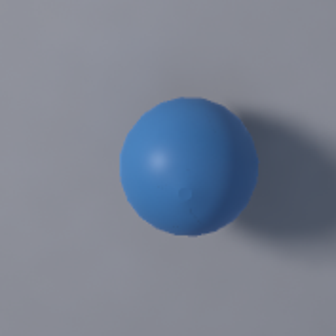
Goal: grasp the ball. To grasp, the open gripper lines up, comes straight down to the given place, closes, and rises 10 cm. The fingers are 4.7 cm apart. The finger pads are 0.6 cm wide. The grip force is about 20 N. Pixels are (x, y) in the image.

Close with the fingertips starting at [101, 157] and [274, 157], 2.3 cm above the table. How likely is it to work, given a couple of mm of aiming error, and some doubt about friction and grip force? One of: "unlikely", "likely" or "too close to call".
likely
